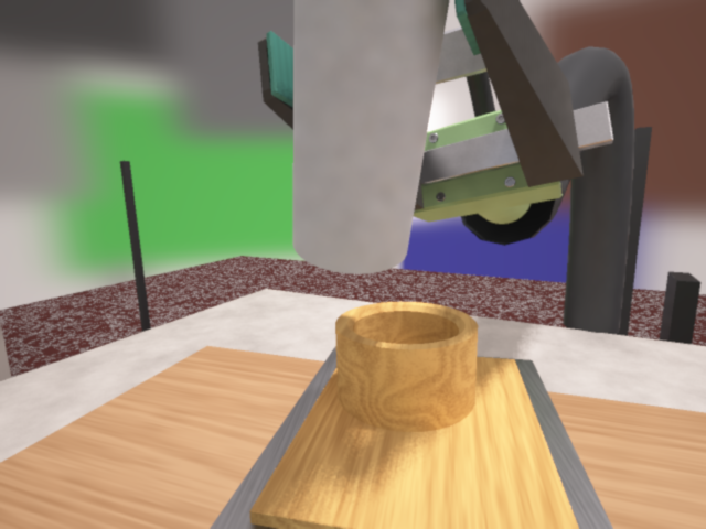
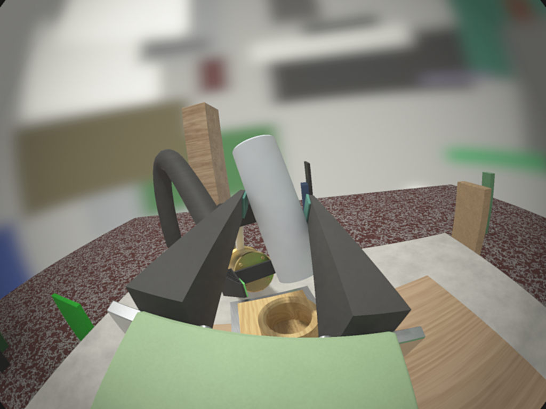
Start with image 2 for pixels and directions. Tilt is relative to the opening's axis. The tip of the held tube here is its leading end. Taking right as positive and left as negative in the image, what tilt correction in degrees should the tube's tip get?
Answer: -14°
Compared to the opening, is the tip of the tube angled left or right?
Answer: Right.
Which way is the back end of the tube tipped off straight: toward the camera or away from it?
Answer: The back end is tipped away from the camera.
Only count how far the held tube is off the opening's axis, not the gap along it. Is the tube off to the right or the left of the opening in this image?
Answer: The right
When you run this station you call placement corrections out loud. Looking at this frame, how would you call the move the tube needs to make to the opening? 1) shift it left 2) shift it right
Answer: 1
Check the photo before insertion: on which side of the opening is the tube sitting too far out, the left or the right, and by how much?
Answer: The right, 12.6 mm
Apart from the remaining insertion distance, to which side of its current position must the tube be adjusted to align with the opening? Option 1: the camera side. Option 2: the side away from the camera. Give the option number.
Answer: 1
